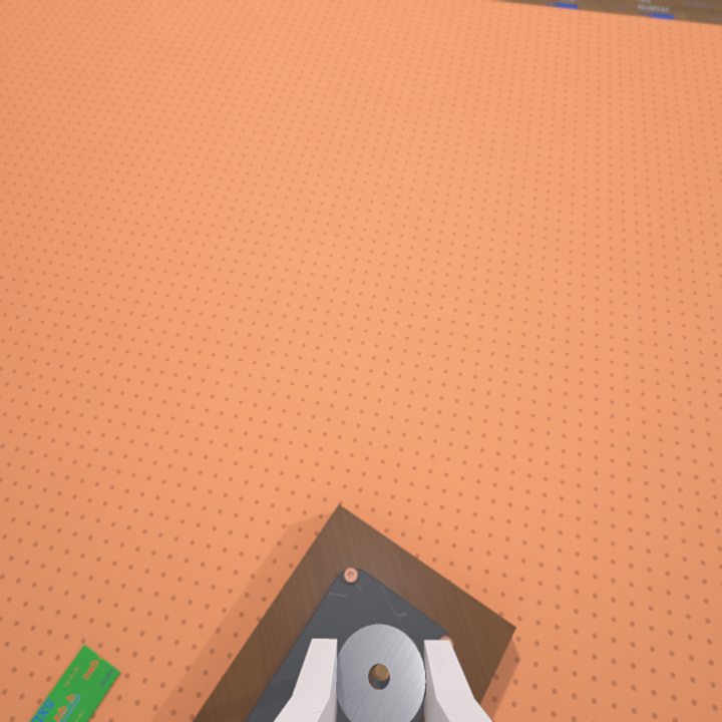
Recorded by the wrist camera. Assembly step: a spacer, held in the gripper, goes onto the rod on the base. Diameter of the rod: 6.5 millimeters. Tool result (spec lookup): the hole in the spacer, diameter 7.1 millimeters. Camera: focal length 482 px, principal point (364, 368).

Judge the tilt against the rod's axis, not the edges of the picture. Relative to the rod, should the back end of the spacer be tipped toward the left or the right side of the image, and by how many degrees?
Toward the right side, 12 degrees
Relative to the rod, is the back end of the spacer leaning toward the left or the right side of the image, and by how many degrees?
Toward the left side, 12 degrees
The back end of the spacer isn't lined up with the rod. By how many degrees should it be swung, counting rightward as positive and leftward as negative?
+12°
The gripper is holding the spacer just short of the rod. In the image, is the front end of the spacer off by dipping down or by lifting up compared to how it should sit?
down
